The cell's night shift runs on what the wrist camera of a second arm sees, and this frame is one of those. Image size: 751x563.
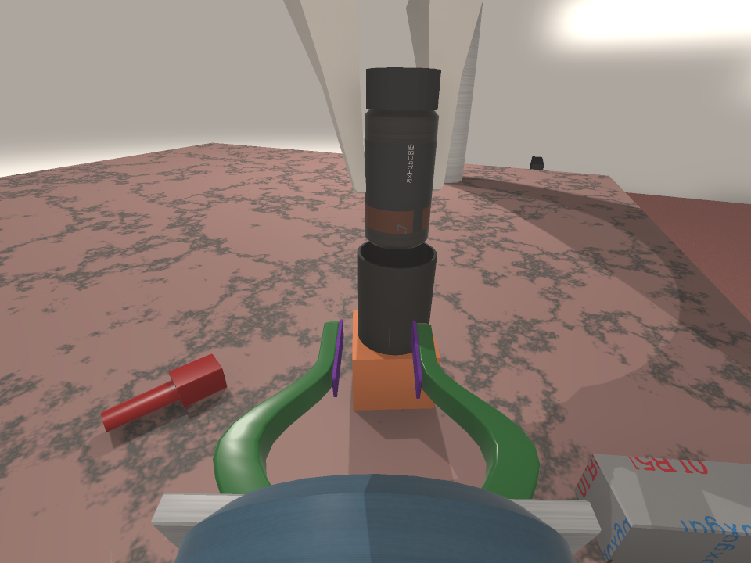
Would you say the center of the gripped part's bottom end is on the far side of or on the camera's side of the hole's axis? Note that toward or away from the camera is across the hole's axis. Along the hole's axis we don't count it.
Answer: far side
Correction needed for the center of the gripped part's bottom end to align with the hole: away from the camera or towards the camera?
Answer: towards
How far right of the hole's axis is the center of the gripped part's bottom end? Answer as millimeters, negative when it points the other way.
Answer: -1
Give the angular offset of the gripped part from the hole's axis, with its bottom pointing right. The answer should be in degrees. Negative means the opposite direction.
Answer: 0
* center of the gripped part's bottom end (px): (396, 238)
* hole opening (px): (396, 251)
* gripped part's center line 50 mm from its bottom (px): (401, 107)
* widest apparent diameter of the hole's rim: 74 px
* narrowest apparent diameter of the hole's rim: 30 px
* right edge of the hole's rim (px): (433, 252)
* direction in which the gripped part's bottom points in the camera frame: [-0.01, 0.88, 0.48]
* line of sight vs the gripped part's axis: 68 degrees
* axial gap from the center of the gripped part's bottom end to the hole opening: 5 mm
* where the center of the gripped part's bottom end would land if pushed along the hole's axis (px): (395, 249)
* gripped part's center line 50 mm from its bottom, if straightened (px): (402, 107)
